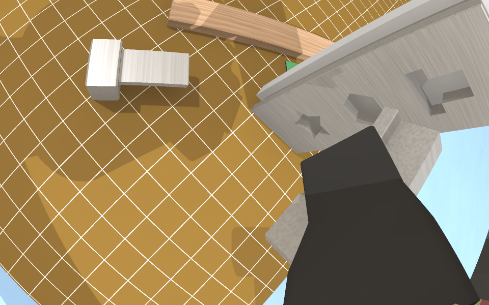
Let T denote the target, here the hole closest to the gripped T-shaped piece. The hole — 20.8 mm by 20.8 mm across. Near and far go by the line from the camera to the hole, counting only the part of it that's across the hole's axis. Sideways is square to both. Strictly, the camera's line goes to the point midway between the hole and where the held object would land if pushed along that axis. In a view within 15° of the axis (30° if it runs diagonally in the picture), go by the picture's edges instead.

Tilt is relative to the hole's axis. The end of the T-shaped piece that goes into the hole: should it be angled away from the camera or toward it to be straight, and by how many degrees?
Away from the camera, 8°
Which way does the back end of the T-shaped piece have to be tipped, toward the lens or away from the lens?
Toward the lens
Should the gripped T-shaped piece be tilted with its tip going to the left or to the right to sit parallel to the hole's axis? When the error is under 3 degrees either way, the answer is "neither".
Left
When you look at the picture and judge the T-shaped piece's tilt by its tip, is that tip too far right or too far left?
The tip is too far right.
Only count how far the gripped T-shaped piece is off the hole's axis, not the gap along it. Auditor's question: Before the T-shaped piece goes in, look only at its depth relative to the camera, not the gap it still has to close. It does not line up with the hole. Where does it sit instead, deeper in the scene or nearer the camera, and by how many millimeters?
Deeper in the scene, 2.5 mm
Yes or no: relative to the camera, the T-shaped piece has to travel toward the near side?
Yes
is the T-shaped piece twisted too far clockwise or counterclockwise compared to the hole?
clockwise
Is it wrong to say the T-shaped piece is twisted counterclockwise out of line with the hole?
Yes
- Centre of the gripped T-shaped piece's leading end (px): [416, 131]
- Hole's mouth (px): [442, 89]
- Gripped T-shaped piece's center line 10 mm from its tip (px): [401, 156]
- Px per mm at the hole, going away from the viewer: 2.2
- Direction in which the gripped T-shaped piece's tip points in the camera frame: [0.64, -0.76, 0.08]
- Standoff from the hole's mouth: 19.5 mm
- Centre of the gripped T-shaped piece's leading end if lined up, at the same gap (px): [434, 131]
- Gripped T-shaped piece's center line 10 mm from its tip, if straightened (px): [408, 156]
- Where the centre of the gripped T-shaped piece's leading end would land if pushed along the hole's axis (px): [426, 91]
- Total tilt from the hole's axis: 15 degrees
